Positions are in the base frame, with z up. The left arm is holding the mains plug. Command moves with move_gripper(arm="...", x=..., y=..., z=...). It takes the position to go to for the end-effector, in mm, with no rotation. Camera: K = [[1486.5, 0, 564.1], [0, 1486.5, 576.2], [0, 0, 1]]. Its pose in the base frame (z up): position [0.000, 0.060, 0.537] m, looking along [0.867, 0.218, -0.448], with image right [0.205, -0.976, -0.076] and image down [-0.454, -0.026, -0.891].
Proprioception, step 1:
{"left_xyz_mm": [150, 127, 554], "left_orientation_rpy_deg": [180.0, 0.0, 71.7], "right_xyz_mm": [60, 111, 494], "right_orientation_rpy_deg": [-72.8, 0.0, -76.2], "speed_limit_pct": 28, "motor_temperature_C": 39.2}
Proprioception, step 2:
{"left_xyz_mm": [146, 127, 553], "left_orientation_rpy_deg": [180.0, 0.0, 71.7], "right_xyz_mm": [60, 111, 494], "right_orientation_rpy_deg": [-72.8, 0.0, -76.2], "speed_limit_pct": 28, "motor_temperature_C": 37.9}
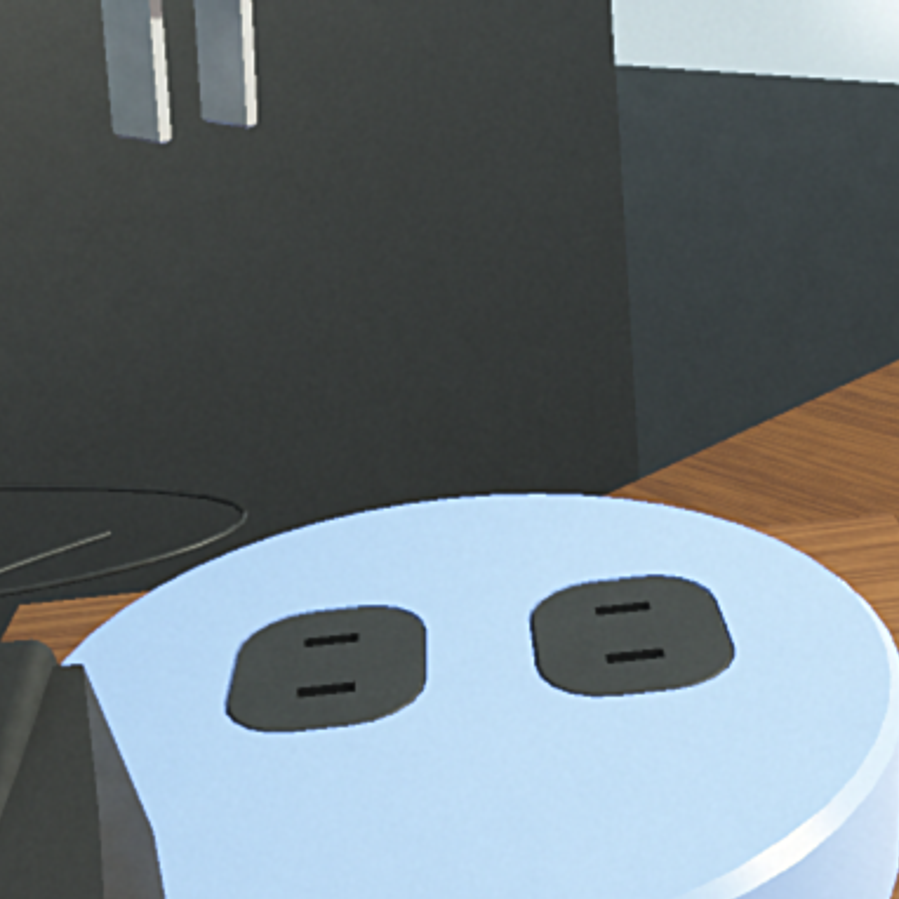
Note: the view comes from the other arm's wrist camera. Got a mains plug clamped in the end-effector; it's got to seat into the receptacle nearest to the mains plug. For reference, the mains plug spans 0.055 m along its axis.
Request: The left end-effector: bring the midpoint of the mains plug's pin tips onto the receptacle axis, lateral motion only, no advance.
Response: move_gripper(arm="left", x=153, y=125, z=553)
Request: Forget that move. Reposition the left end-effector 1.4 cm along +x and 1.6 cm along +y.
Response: move_gripper(arm="left", x=160, y=143, z=553)
